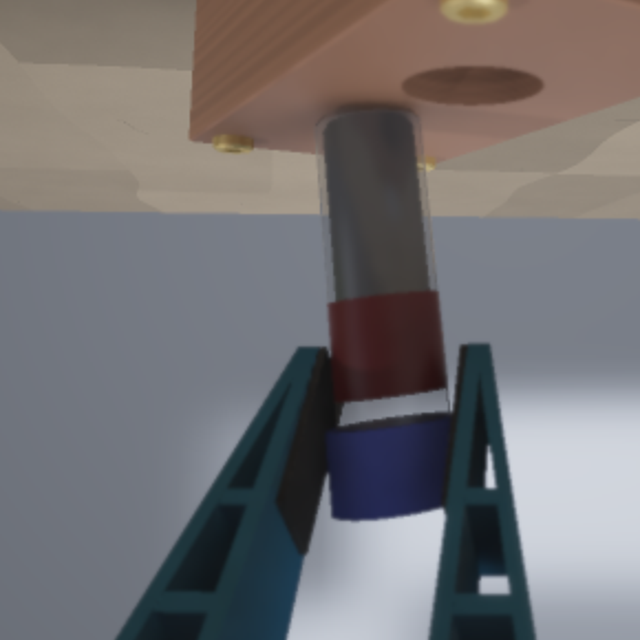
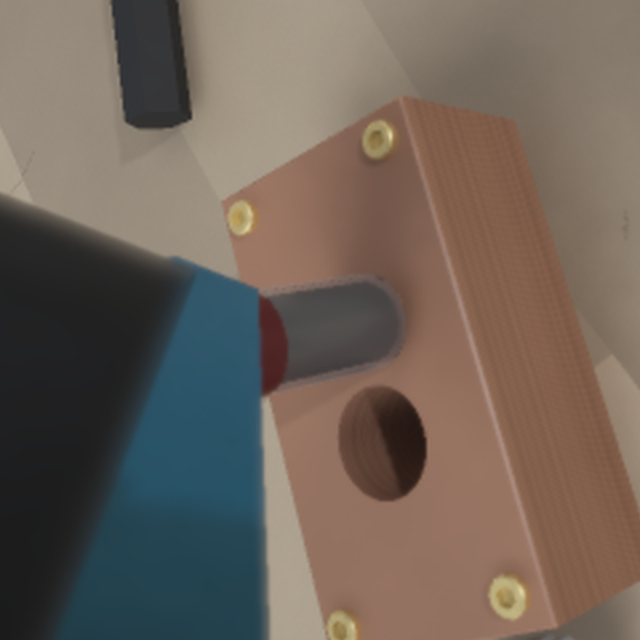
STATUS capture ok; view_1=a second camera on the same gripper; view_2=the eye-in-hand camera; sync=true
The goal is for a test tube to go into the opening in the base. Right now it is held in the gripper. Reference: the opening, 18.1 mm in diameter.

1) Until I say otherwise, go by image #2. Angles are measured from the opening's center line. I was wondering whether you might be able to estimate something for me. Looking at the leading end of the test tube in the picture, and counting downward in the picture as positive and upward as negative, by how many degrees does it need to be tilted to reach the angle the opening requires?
+5°

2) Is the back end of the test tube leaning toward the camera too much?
No

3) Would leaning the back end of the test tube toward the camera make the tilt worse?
No

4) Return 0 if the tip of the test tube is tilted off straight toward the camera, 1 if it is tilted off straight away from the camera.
0

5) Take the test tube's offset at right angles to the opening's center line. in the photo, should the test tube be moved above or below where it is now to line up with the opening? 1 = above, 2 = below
2
